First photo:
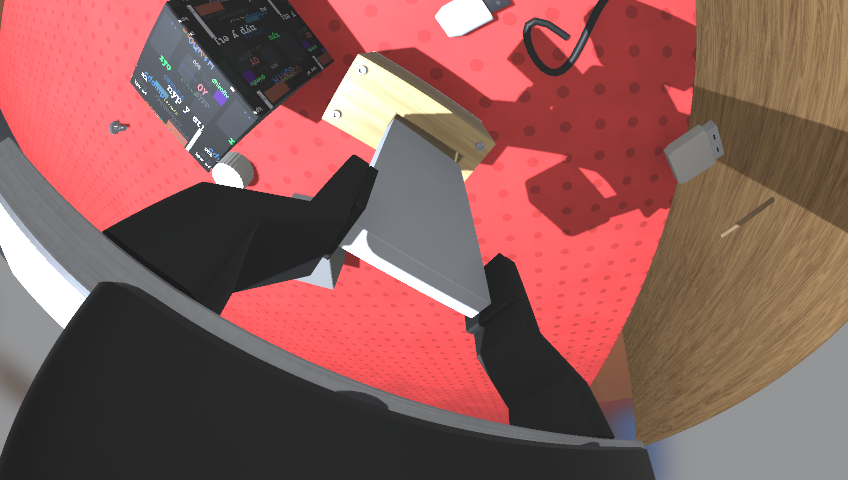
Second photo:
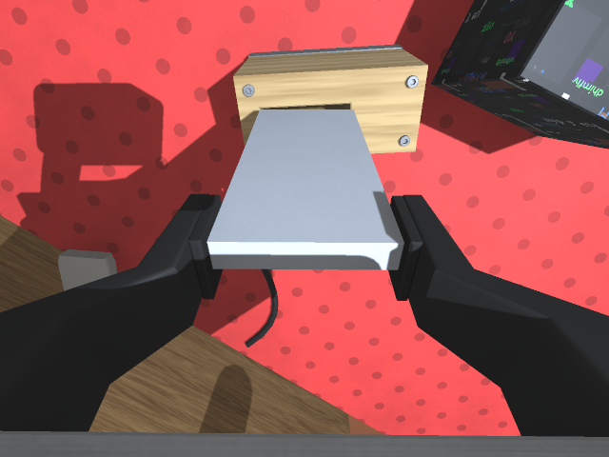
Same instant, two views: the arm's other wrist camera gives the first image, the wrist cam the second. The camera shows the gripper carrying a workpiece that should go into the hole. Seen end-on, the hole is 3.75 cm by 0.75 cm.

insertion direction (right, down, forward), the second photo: [0.01, -0.59, 0.81]
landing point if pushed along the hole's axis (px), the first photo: [423, 142]
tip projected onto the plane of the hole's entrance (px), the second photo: [306, 112]
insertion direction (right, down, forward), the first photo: [0.01, -0.59, 0.81]
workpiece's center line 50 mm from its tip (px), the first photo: [421, 199]
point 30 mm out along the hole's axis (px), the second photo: [304, 142]
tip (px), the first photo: [423, 147]
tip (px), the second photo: [306, 118]
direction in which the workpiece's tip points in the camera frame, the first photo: [0.01, -0.59, 0.81]

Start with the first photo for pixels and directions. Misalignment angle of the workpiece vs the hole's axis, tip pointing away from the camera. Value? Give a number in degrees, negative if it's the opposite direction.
0.0
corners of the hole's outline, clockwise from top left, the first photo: [396, 113], [463, 156], [453, 168], [388, 126]
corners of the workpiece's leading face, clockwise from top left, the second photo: [260, 109], [353, 109], [352, 126], [261, 126]
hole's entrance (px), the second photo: [305, 115]
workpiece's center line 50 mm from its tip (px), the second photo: [306, 175]

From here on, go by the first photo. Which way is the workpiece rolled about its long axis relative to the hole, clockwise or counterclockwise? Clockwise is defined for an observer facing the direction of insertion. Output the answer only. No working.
clockwise

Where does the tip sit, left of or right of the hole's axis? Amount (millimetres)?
left, 1.3 mm

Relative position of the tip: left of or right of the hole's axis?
left
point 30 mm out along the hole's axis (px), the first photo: [426, 165]
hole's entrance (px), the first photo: [426, 141]

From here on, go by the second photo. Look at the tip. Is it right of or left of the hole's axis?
right
